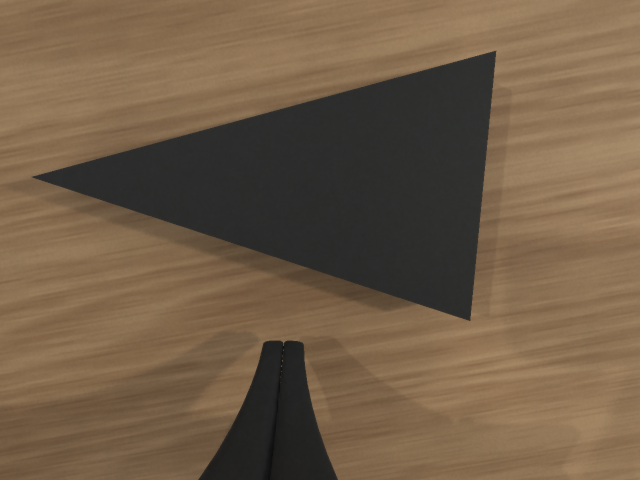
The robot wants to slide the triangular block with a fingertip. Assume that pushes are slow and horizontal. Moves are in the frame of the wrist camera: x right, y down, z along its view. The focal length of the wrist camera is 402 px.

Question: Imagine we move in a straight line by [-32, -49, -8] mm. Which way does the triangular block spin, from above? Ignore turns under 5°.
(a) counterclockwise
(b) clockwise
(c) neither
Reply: b

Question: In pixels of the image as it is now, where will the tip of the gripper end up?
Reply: [172, 187]

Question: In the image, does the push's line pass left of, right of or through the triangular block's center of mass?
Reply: Left of it
